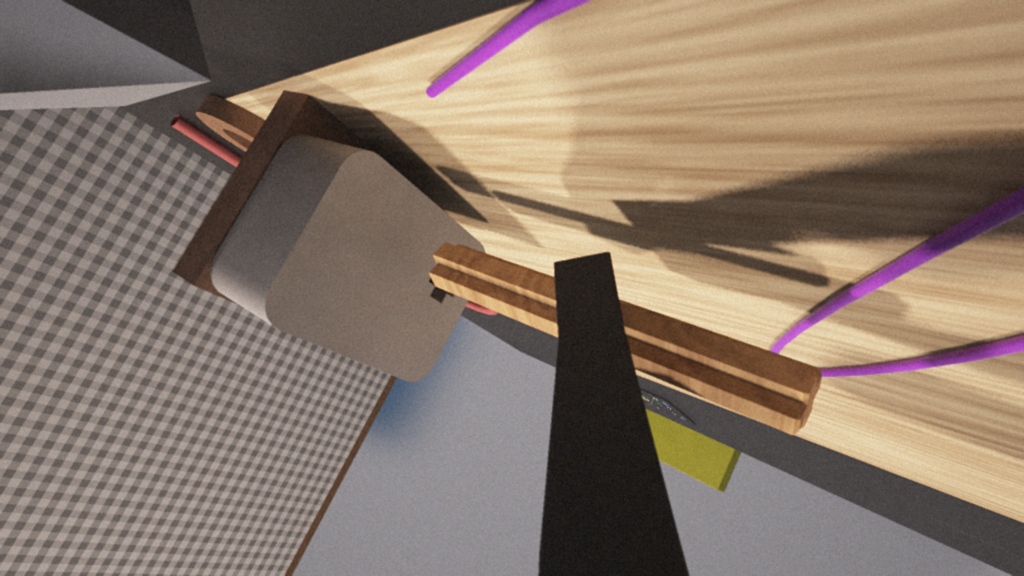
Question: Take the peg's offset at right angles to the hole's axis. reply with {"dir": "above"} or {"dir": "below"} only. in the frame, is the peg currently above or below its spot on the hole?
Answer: {"dir": "above"}
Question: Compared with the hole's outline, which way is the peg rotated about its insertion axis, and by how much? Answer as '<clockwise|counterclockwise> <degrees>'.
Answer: clockwise 23
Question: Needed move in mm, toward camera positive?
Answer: -13.8 mm
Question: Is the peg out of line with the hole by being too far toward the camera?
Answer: Yes
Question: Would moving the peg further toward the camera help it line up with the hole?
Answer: No
